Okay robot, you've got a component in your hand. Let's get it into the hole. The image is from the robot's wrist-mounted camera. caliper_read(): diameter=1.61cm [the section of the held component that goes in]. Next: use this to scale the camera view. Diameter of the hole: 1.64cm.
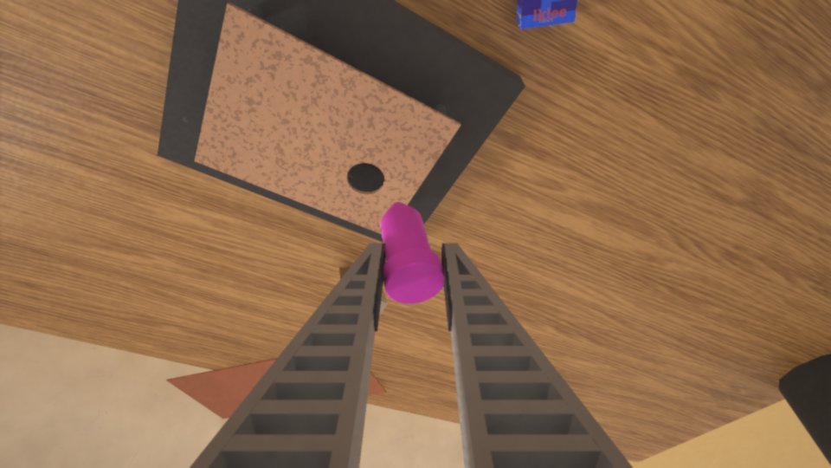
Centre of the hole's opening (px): (365, 179)
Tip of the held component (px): (397, 207)
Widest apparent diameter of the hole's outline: 38 px
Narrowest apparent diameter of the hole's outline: 31 px
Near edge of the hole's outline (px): (366, 163)
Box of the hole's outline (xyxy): [346, 163, 384, 194]
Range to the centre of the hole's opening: 18.0 cm
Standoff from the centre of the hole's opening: 19.4 mm
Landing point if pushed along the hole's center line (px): (399, 179)
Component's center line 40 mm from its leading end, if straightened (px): (393, 283)
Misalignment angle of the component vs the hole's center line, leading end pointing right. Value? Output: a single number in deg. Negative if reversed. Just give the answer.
-10
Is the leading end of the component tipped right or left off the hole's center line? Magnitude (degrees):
Left, 10 degrees
